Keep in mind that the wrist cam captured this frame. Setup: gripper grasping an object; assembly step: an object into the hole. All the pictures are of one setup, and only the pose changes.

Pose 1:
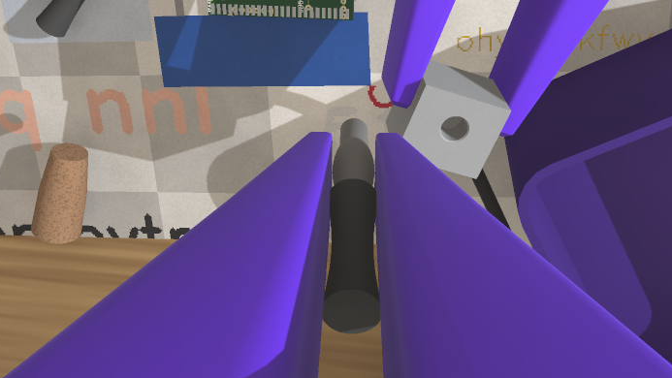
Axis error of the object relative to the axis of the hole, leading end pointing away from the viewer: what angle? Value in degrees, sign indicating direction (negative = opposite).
-2
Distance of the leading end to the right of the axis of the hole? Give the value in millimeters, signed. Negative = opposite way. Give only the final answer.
-23.9
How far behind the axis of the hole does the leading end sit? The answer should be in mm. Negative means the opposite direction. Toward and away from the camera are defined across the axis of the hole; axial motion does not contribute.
-8.2
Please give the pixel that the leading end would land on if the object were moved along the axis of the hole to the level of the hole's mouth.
[353, 128]
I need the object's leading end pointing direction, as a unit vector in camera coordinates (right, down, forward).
[0.02, -0.51, 0.86]

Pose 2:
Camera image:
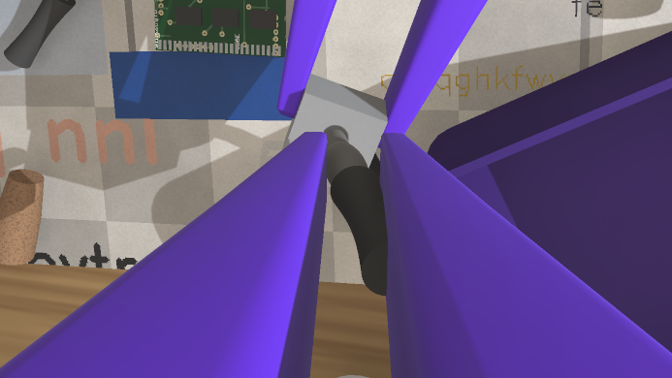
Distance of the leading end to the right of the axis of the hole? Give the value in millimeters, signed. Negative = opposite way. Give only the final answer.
-0.3
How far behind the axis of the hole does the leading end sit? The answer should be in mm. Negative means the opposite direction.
-4.0
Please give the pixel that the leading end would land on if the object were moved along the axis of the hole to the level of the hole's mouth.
[334, 123]
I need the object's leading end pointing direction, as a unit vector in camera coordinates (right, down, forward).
[-0.19, -0.32, 0.93]

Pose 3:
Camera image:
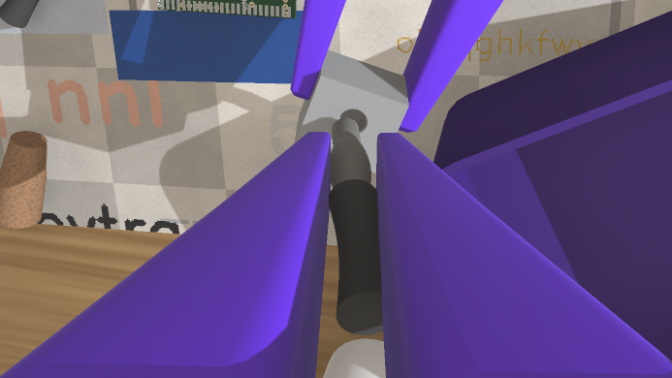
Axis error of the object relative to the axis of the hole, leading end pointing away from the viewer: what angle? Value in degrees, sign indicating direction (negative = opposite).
-6
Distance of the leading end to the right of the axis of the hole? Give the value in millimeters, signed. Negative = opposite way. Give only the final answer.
-1.8
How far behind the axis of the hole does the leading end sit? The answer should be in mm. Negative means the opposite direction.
0.1
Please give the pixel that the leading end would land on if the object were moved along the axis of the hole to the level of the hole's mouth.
[345, 122]
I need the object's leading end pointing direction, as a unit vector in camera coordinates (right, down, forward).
[-0.06, -0.52, 0.85]
